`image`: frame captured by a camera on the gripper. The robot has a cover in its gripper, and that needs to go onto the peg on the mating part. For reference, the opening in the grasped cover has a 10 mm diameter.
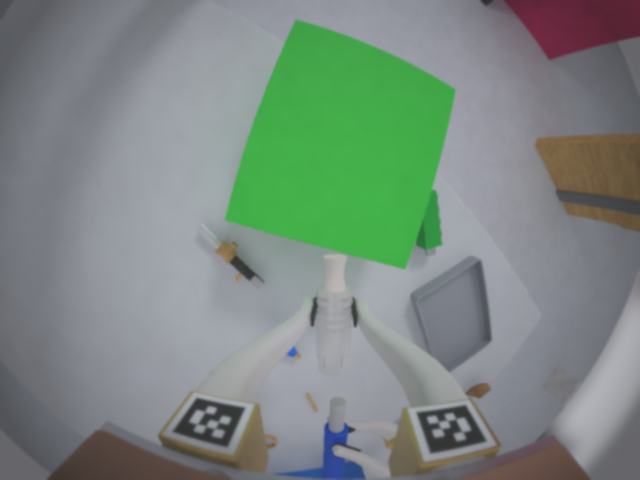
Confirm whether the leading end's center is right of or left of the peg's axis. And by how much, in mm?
left, 4.2 mm
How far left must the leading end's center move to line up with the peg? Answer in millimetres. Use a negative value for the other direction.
-4.2
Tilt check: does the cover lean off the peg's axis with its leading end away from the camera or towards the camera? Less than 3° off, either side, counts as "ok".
ok
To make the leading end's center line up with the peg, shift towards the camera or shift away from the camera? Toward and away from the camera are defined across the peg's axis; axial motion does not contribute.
towards
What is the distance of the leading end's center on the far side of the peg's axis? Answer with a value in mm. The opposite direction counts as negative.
4.3
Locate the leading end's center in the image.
[332, 368]
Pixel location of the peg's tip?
[338, 401]
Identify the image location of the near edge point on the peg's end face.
[337, 406]
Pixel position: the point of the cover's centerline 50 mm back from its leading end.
[334, 287]
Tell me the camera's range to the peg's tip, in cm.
16.9 cm
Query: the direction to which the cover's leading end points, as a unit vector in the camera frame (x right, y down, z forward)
[-0.01, 0.99, 0.13]
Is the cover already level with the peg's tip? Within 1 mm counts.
no
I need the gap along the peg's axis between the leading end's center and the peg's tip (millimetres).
23.2 mm
